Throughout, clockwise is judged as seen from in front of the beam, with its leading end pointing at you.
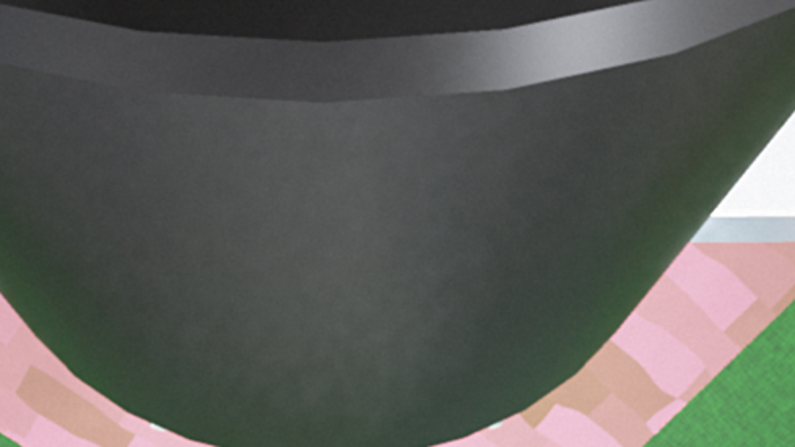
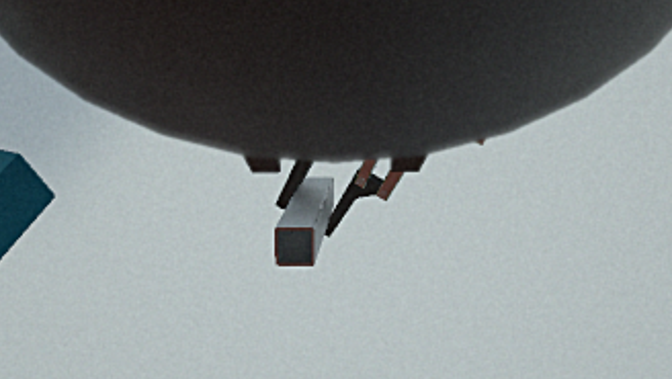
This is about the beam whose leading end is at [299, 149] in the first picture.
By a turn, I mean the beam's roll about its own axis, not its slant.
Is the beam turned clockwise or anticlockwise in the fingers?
Anticlockwise
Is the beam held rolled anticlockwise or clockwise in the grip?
Anticlockwise
